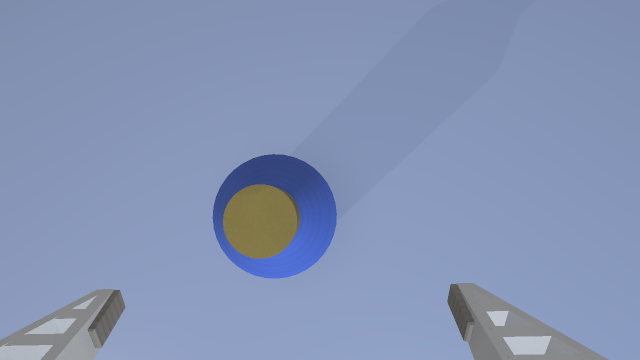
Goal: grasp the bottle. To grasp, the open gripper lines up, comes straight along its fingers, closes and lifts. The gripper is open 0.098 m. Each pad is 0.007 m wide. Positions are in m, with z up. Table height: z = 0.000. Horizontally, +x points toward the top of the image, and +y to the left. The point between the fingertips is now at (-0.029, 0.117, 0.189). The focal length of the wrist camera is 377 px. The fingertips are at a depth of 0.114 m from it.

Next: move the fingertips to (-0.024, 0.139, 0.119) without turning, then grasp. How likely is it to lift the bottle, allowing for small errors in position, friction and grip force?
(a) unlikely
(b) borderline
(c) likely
a

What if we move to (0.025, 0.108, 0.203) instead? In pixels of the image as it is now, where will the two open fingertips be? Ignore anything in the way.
(134, 110) and (494, 105)

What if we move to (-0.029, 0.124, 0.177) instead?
(120, 288) and (414, 283)

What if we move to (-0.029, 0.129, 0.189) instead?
(81, 298) and (406, 292)

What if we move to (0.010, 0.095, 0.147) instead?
(229, 177) and (463, 173)
